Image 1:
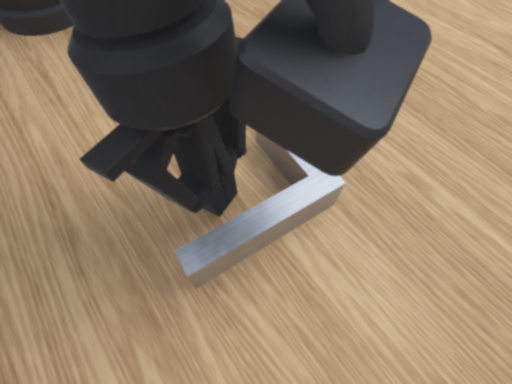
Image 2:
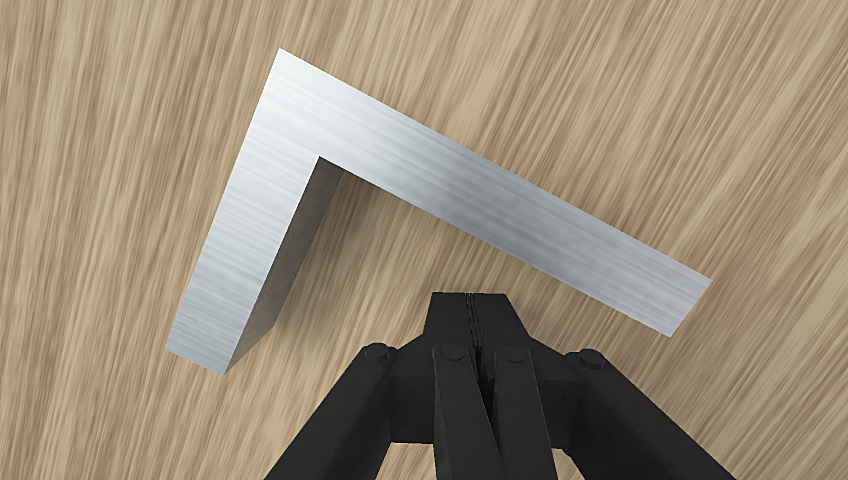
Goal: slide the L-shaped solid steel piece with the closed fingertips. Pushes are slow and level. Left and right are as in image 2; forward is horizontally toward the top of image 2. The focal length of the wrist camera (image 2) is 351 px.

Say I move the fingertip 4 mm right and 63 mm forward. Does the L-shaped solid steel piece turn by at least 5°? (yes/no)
yes
